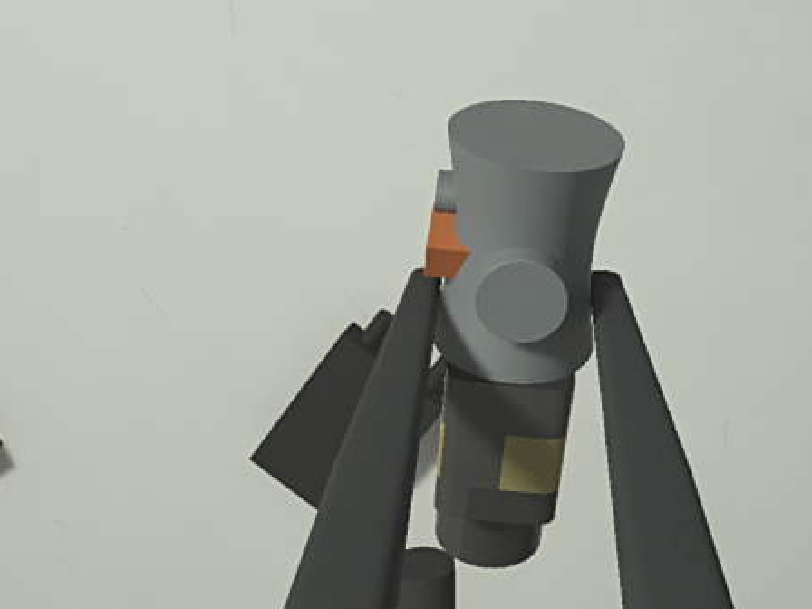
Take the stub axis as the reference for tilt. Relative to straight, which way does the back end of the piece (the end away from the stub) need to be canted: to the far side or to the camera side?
Far side
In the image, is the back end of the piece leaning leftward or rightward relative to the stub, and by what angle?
Rightward, 5°
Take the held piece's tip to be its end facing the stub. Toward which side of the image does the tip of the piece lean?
Left
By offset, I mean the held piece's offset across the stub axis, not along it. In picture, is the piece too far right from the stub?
Yes
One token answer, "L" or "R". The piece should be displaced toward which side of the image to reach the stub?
L
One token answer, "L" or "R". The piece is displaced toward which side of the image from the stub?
R
